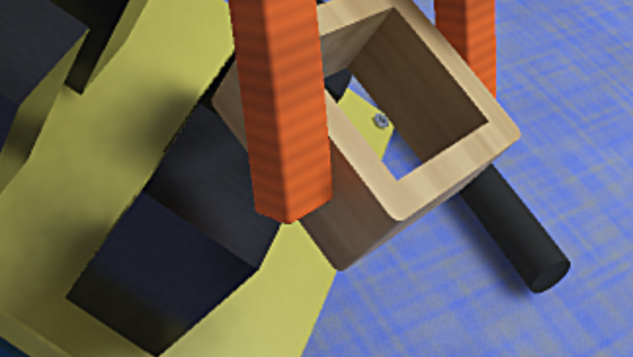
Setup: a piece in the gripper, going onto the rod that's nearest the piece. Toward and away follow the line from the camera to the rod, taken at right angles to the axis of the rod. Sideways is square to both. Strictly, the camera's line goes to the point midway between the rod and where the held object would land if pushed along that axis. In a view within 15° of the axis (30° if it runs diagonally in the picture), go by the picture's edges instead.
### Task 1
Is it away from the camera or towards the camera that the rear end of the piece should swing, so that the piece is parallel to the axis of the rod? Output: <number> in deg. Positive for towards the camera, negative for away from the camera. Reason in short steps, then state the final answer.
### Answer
Leading end at (344, 145)
10 mm back along its center line: (371, 113)
If it were straight, that would be at (375, 113)
The difference has a component of 2.6 px towards the camera
At about 3.87 px/mm, that's 2.6 / 3.87 = 0.7 mm
Its rear end leans asin(0.7 / 10) = 4° that way, so its leading end points away from the camera
Answer: -4
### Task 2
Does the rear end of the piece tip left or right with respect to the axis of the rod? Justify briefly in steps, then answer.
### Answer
Leading end at (344, 145)
10 mm back along its center line: (371, 113)
If it were straight, that would be at (375, 113)
The difference has a component of 2.9 px left
At about 6.11 px/mm, that's 2.9 / 6.11 = 0.5 mm
Its rear end leans asin(0.5 / 10) = 3° that way, so its leading end points right
Answer: Left
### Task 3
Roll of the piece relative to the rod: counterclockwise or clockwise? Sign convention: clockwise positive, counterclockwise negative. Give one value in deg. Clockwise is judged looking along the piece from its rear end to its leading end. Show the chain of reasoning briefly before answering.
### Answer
Across its leading end, its midline runs from (282, 66) to (406, 227)
Matched to the rod, that would run from (256, 89) to (427, 200)
So it's rolled about 27° clockwise
Answer: +27
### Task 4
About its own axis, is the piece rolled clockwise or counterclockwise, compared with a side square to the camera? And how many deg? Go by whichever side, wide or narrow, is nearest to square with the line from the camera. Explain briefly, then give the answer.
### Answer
Across its leading end, its midline runs from (282, 66) to (406, 227)
Square to the camera, that would run from (266, 76) to (420, 214)
So it's rolled about 14° clockwise
Answer: 14° clockwise
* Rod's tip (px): (228, 183)
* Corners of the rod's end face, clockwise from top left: (199, 103), (304, 176), (258, 270), (141, 190)
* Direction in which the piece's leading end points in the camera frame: [-0.32, 0.50, 0.80]
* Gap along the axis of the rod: 19.6 mm
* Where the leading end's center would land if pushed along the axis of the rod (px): (289, 199)
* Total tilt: 5°
